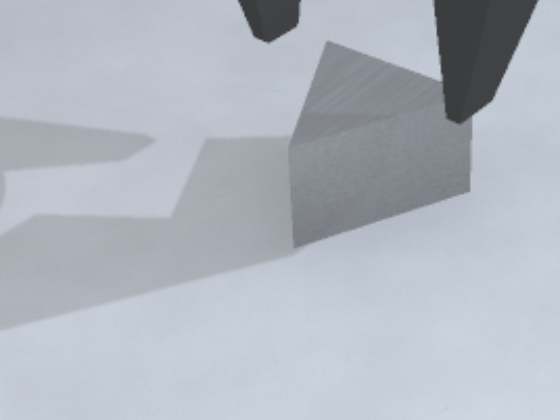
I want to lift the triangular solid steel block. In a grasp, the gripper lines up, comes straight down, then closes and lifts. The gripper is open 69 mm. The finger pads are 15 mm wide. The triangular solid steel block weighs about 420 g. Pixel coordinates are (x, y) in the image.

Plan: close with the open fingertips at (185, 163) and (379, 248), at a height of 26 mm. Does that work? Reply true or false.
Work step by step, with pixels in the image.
Way in: clear.
Between the pads: nothing. They close 4 mm to the side of it.
Answer: false
